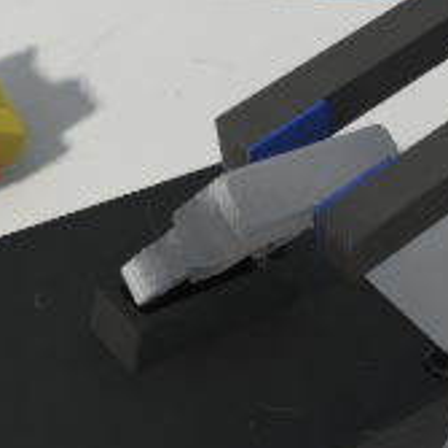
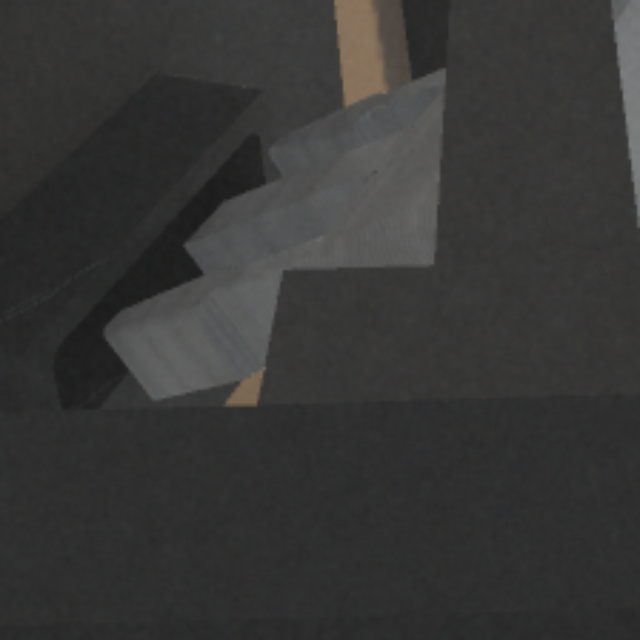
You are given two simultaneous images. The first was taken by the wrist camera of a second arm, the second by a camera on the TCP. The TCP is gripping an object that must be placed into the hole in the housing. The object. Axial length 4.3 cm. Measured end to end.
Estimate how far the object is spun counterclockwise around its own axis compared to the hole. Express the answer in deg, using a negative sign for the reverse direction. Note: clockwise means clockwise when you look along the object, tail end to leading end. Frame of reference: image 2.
+1
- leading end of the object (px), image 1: (196, 261)
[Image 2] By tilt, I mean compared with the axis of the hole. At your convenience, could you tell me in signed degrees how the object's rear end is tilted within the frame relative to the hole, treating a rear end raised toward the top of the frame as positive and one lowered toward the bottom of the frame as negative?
+21°
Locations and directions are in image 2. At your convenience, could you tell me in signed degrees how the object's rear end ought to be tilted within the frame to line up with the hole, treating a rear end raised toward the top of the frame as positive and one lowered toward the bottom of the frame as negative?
-21°
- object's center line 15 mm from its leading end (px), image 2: (346, 212)
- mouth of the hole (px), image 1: (207, 269)
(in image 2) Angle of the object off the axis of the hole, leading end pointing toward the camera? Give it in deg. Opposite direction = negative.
-24
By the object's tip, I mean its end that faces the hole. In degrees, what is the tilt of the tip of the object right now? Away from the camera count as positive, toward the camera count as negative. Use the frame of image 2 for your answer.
+24°
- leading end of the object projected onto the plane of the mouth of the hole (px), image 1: (194, 274)
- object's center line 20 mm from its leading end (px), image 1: (249, 223)
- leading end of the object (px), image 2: (224, 258)
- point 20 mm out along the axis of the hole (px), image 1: (223, 189)
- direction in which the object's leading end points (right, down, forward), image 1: [-0.57, 0.32, 0.75]
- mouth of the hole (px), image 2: (171, 271)
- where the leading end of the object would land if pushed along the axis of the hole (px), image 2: (189, 251)
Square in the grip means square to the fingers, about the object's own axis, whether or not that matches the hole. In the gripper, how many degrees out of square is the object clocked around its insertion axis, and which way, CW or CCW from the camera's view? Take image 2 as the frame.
2° CCW
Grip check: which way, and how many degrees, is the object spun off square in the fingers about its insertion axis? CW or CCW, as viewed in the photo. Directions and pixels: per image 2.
CCW 2°
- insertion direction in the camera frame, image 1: [-0.23, 0.72, 0.65]
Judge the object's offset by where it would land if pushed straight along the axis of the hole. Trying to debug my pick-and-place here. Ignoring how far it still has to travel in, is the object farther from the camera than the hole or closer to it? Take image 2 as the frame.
Farther
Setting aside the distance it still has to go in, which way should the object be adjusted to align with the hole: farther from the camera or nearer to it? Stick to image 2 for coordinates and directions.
Nearer
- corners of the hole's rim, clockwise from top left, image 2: (258, 125), (268, 204), (69, 443), (49, 355)
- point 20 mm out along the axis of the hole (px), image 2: (383, 310)
